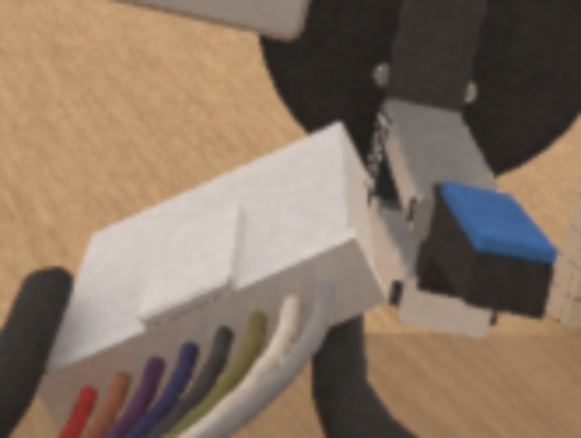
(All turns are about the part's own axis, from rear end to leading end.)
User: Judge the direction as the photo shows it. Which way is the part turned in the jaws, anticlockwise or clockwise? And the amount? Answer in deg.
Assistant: 26° anticlockwise
